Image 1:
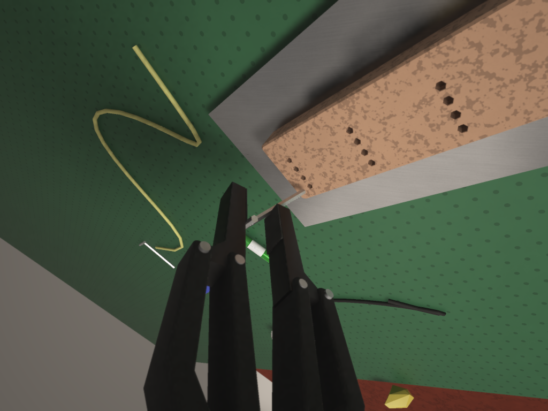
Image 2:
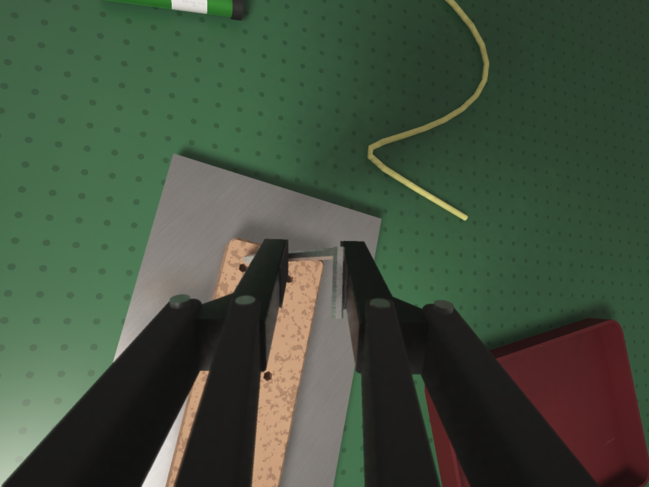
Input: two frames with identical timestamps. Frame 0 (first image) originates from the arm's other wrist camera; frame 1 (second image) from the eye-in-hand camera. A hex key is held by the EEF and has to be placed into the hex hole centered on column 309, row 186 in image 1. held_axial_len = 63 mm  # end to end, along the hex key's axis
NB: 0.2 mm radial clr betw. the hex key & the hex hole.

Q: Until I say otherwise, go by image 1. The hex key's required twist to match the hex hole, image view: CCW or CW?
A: CW
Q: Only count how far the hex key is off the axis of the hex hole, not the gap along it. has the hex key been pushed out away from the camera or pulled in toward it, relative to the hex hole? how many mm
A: pushed out away from the camera, 3.3 mm
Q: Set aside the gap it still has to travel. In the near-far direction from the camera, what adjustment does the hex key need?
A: Move it nearer the camera.
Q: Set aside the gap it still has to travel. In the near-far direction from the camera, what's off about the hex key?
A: It's too far from the camera.
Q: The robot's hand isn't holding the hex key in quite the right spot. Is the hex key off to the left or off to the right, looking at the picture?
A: It's off to the left.
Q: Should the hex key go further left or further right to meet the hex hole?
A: right
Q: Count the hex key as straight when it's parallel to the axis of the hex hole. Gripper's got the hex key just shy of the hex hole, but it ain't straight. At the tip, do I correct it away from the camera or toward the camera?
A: Toward
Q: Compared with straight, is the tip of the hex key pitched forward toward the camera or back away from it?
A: The tip is pitched back away from the camera.
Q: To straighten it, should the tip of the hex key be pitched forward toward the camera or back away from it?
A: The tip should be pitched forward toward the camera.
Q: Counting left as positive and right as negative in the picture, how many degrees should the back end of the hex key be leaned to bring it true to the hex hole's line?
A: -20°
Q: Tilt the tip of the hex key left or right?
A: Left
